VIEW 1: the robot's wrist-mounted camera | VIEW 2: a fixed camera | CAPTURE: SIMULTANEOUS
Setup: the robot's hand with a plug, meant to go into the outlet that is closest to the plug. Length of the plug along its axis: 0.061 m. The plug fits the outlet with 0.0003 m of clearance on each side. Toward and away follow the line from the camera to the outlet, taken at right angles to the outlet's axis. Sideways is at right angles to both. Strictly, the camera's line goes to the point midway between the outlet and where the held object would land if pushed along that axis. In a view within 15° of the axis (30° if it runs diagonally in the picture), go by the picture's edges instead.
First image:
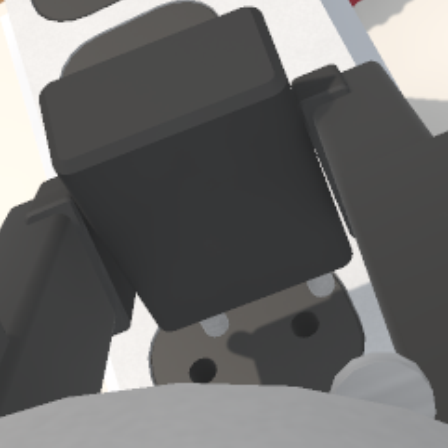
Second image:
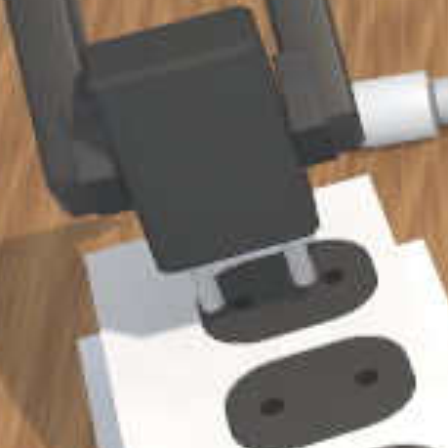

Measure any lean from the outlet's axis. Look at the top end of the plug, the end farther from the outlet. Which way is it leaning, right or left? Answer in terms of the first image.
Right
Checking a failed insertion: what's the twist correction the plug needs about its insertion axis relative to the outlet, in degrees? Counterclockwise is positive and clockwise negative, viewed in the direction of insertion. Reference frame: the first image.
4°
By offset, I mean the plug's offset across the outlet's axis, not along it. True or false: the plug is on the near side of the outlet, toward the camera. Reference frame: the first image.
False
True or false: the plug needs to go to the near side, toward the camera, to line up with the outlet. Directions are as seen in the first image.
True
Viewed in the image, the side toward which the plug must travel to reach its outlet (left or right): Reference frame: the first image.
Left
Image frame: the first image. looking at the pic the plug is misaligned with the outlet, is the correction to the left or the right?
to the left
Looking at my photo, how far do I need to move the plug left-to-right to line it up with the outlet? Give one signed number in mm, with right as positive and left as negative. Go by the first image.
-5.9 mm
